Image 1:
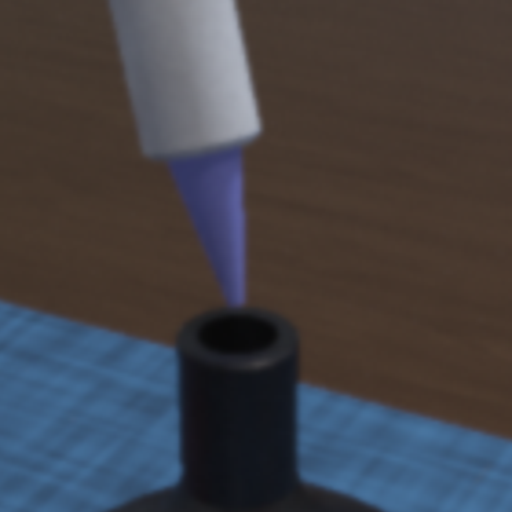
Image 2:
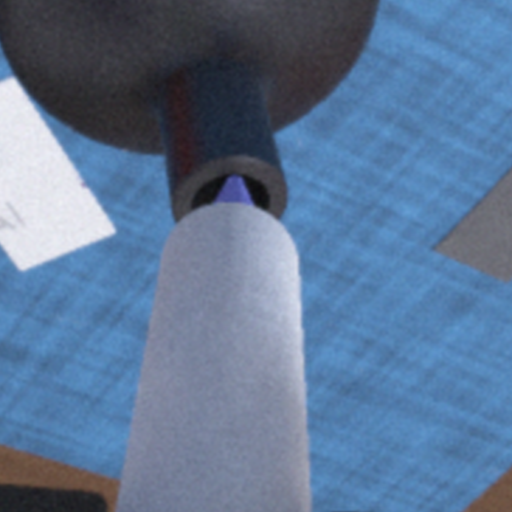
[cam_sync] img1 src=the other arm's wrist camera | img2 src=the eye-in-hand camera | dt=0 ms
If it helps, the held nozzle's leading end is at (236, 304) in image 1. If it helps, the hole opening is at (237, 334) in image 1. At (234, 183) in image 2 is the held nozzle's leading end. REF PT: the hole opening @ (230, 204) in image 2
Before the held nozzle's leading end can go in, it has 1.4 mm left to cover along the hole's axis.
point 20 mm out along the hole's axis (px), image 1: (235, 176)
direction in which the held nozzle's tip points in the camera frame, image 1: [0.20, 0.97, 0.17]
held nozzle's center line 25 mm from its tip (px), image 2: (227, 294)
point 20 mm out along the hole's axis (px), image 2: (257, 340)
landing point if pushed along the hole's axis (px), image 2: (233, 174)
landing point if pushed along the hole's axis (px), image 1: (236, 314)
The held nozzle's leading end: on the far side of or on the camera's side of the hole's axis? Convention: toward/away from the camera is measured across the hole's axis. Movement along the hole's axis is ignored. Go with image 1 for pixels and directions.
far side
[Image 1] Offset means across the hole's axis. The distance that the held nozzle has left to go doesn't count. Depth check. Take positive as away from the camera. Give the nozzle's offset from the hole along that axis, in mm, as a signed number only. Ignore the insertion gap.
+5
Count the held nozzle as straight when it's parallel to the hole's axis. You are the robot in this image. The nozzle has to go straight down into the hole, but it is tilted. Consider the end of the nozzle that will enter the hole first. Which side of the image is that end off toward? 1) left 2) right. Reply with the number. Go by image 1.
2
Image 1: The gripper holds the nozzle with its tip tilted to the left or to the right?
The tip is tilted to the right.
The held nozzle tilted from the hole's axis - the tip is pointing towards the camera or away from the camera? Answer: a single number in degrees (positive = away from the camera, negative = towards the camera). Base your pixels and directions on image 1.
-18
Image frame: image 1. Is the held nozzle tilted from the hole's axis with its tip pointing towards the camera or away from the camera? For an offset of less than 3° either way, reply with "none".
towards
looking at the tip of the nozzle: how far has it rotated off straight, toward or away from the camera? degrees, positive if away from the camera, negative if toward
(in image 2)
+20°
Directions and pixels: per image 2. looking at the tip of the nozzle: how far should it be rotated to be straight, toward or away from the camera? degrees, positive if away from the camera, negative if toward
-20°
